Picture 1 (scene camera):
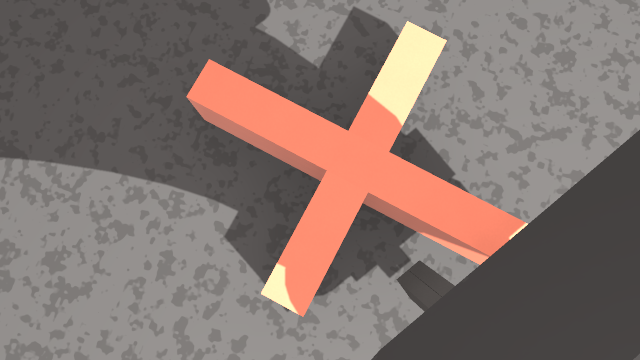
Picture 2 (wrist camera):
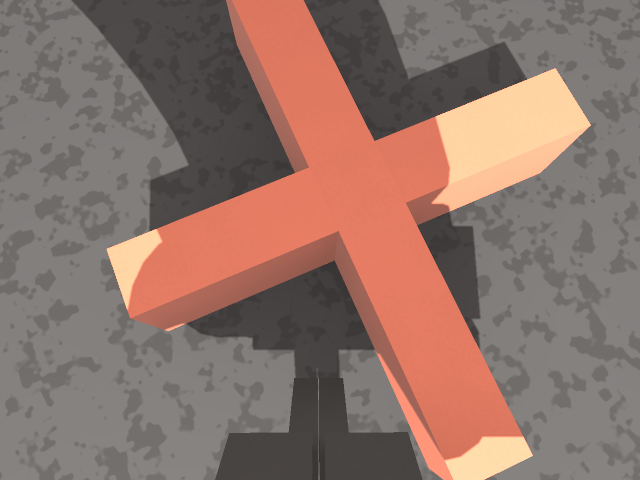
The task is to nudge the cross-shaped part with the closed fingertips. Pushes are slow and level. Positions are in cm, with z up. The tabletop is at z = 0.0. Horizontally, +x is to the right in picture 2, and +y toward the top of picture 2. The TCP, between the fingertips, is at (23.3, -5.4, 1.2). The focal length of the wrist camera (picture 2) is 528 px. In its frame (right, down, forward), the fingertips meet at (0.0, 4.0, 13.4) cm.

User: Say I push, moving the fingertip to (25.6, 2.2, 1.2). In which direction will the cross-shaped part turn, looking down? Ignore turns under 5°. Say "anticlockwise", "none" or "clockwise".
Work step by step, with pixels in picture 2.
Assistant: The push goes from (318, 396) to (398, 123).
In picture 2, it goes mostly up.
The center of mass is at (352, 205).
The push's line passes right of the center of mass.
Pushing up, right of the center of mass, turns it counterclockwise.
Answer: anticlockwise

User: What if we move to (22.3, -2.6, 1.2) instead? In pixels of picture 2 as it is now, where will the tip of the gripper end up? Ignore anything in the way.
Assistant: (280, 287)

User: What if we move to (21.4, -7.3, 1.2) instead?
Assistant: (241, 474)
